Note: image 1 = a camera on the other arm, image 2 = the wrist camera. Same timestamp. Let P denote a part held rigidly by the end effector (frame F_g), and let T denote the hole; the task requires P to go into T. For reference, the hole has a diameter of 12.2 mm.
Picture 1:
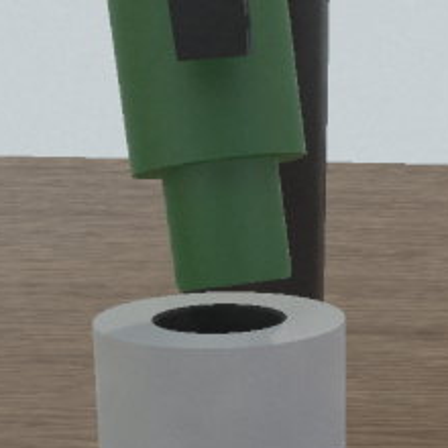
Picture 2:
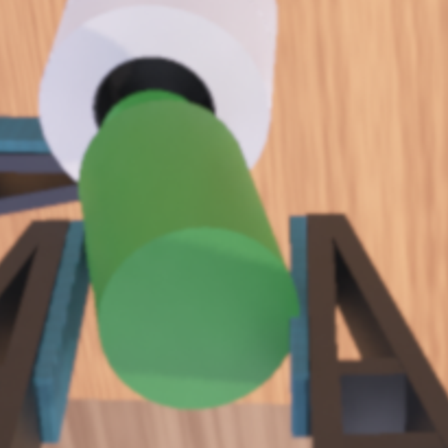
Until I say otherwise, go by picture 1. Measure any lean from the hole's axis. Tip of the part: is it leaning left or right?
Right.

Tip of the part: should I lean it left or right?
Left.

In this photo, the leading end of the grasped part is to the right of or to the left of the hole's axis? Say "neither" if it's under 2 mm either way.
neither

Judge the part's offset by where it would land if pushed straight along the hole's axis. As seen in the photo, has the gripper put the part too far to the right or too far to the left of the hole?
It has put it too far to the right.

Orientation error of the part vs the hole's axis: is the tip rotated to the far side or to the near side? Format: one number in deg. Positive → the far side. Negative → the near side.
-12

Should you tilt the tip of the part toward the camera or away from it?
away

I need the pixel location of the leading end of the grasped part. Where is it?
(234, 284)

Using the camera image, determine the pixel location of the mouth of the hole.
(219, 318)

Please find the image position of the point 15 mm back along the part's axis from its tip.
(213, 123)

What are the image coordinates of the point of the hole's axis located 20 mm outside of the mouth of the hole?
(213, 101)

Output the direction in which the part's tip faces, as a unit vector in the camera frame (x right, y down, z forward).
[0.13, 0.98, 0.14]

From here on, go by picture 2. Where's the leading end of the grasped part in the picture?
(152, 140)

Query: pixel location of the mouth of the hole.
(154, 112)

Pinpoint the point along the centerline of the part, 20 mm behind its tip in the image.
(172, 217)

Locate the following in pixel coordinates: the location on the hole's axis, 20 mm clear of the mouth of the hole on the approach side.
(134, 212)

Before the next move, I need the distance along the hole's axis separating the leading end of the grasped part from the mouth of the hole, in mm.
3

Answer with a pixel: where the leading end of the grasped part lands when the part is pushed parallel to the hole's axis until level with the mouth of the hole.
(155, 125)

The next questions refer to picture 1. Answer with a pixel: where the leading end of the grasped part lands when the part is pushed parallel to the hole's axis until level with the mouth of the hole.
(235, 318)

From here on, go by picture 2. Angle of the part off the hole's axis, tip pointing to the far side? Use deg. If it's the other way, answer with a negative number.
+10

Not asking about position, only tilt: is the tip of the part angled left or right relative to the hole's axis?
left

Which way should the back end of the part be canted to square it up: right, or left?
It should be canted left.
